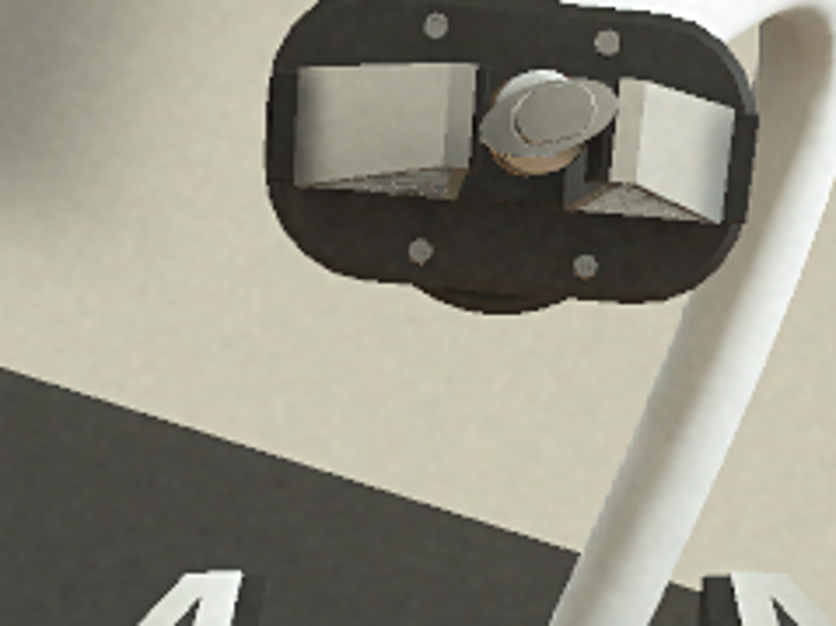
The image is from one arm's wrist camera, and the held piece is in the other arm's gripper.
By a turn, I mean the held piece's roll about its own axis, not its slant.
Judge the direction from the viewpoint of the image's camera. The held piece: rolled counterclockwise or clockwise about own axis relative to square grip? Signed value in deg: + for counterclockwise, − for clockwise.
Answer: 18.8

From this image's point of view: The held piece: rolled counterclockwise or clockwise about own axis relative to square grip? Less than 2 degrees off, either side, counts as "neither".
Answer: Counterclockwise
